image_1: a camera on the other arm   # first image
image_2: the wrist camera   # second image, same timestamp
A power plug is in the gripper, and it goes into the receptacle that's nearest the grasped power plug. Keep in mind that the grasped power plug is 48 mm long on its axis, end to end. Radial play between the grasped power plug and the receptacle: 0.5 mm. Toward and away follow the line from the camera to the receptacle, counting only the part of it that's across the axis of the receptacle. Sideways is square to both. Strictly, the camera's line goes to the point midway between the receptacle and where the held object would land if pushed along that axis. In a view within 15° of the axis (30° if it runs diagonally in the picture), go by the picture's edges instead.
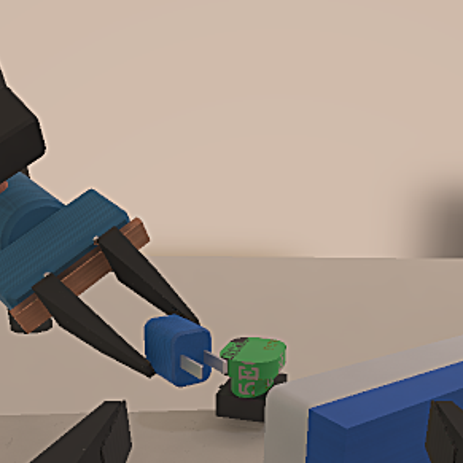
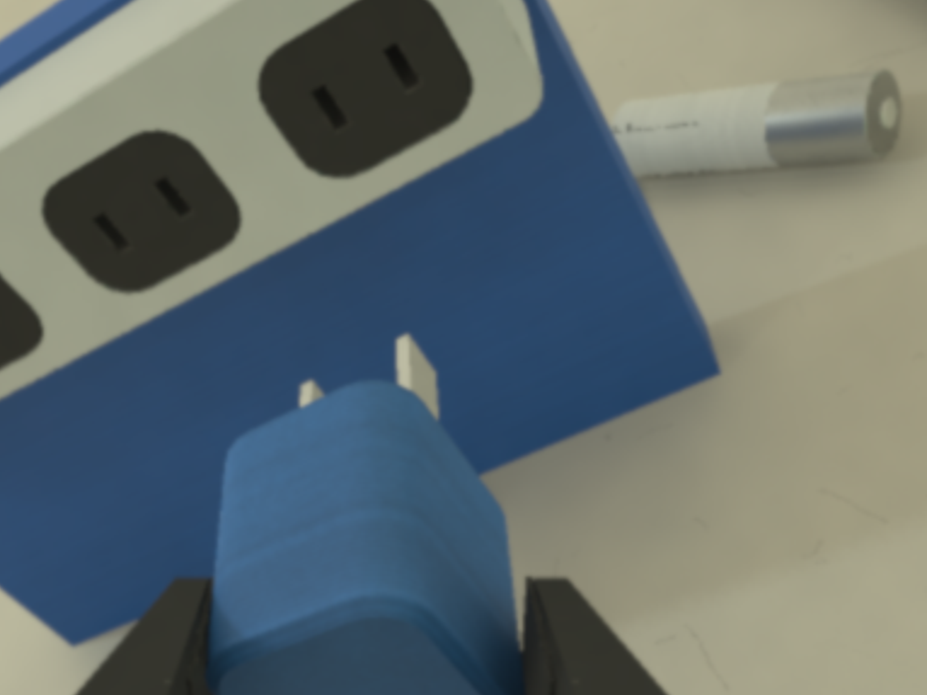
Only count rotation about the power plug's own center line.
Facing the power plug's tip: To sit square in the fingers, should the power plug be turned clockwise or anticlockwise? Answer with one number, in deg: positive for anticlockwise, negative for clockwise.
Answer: +30.7
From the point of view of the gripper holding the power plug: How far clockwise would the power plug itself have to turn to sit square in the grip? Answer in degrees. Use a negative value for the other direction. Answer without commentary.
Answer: +30.7
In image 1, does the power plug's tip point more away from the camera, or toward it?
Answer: Toward
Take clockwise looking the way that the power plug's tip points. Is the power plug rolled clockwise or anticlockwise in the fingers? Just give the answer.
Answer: Anticlockwise
